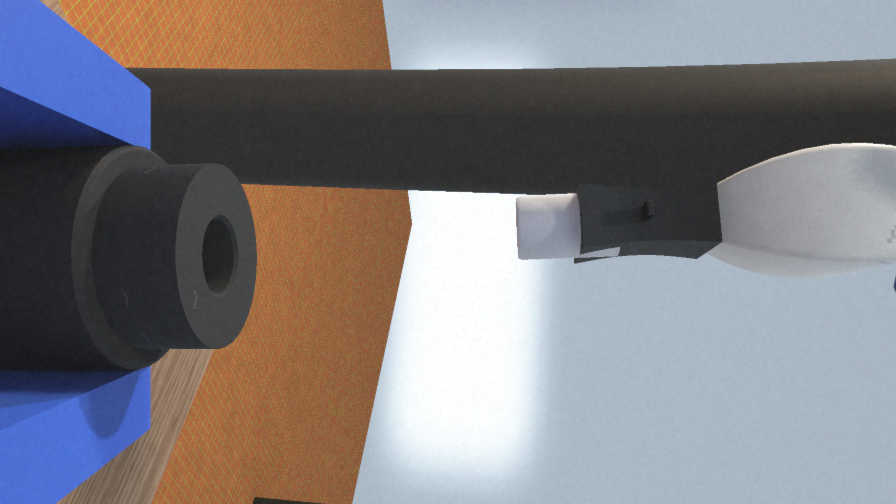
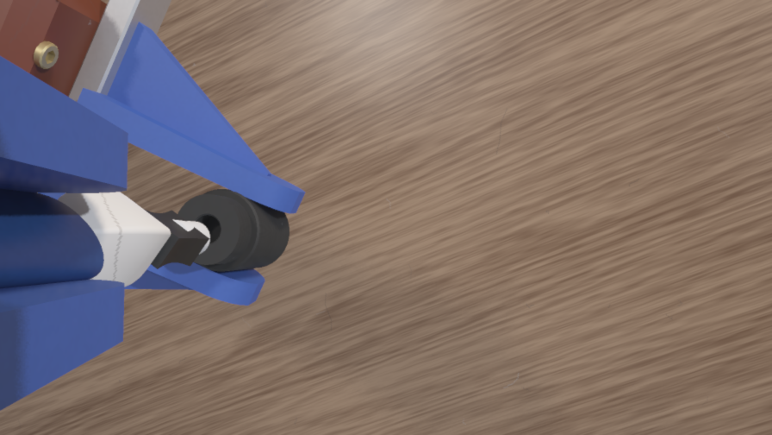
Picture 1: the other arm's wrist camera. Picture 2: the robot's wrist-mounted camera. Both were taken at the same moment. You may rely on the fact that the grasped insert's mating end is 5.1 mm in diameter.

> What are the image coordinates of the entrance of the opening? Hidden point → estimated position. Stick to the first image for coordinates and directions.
(221, 256)

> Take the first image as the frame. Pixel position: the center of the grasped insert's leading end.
(517, 228)

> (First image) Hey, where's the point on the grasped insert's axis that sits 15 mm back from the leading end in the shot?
(710, 219)

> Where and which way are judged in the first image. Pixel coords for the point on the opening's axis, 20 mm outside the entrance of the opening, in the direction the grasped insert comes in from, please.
(499, 252)

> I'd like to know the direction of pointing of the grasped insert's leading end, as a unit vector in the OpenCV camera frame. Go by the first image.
[-1.00, 0.04, 0.08]

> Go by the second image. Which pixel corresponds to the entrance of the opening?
(206, 229)

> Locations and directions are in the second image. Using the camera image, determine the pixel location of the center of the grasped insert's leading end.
(194, 238)

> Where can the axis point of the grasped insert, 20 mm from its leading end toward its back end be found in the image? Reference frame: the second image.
(125, 237)

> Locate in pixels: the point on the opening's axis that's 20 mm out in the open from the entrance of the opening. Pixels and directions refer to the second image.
(147, 226)

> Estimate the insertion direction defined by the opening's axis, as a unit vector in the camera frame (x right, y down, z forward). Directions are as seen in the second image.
[0.19, 0.03, 0.98]

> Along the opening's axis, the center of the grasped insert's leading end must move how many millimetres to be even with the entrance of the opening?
21 mm

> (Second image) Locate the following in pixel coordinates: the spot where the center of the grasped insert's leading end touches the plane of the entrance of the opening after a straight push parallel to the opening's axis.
(249, 239)

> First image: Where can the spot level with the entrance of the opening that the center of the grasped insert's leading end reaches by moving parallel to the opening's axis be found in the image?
(265, 232)

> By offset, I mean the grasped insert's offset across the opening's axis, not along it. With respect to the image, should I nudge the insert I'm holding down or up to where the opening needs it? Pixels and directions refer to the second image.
up

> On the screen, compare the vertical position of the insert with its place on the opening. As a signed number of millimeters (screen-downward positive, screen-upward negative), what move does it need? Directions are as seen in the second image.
-2 mm

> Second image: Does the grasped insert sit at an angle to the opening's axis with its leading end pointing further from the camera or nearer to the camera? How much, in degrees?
further, 3.9°

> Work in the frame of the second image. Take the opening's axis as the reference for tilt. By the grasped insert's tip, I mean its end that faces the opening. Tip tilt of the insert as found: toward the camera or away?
As found, the tip is tilted 3.9° away from the camera.

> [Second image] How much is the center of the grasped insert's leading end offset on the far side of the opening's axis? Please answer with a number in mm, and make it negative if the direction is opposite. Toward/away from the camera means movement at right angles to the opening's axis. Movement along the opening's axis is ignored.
-9

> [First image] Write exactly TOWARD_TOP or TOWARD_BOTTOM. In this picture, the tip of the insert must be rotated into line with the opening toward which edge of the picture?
TOWARD_TOP

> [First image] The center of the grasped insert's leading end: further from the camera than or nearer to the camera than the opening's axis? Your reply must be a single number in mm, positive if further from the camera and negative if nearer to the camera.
9

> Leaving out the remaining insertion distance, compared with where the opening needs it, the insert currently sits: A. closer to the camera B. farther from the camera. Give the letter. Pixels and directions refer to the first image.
B
